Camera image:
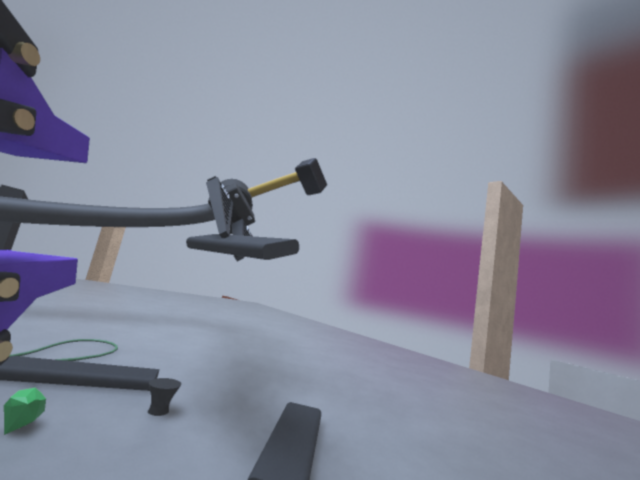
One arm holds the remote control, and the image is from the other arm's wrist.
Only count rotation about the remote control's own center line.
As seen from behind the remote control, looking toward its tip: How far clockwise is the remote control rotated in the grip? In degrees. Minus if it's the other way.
-29.0
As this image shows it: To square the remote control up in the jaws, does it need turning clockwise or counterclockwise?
Counterclockwise
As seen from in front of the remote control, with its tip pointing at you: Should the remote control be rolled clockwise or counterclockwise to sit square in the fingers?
Counterclockwise
